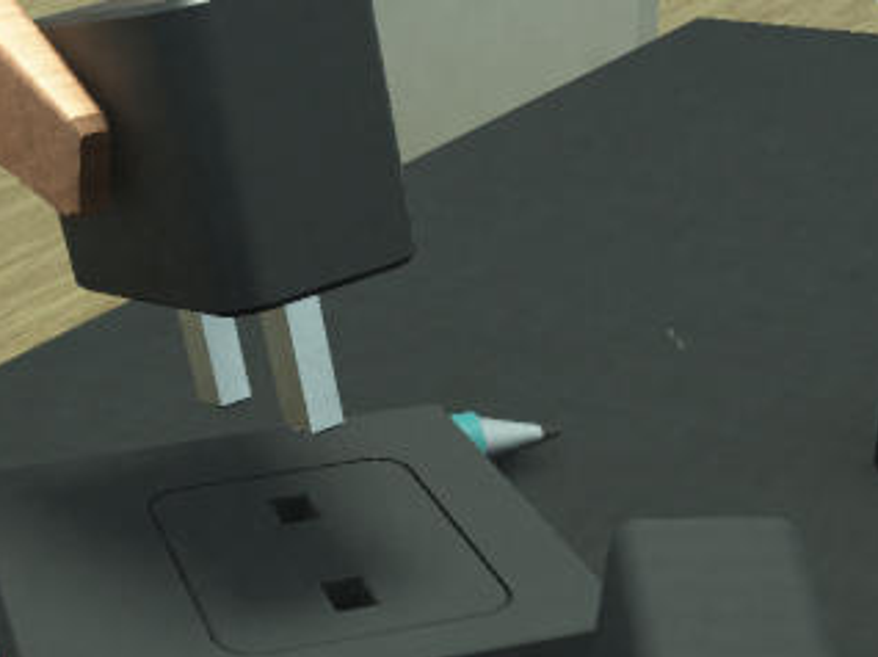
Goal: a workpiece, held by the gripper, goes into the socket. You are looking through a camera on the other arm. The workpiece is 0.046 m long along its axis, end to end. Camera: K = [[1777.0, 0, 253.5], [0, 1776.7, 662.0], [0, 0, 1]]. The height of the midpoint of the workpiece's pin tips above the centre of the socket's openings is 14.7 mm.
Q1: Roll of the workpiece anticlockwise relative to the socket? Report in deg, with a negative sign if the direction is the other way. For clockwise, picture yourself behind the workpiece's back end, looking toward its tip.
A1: 14

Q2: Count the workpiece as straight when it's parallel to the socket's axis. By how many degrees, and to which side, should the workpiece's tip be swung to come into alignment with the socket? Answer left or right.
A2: 10 degrees, left

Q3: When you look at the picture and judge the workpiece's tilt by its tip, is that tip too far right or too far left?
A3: The tip is too far right.

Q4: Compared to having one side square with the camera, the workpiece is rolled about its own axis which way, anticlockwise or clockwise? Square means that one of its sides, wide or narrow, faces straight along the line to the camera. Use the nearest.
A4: anticlockwise

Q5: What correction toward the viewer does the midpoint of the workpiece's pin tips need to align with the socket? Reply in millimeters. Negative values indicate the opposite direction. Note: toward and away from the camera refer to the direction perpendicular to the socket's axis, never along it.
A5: 5.2

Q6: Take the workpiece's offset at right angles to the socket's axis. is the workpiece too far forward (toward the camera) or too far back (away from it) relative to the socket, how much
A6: too far back, 5.2 mm

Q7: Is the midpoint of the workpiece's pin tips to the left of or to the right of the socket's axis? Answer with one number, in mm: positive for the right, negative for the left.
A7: -5.4

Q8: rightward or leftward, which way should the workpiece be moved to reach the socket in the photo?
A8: rightward

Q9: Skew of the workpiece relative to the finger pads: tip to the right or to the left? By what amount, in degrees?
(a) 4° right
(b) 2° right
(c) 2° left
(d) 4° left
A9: a

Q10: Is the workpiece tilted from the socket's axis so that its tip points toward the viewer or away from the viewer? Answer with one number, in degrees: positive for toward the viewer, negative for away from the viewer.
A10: 9
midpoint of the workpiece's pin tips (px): [268, 414]
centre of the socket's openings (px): [320, 547]
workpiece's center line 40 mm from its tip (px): [188, 54]
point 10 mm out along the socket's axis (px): [317, 469]
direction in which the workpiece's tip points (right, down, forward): [0.21, 0.90, 0.38]
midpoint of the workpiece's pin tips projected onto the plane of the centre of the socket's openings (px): [273, 528]
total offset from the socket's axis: 7.5 mm
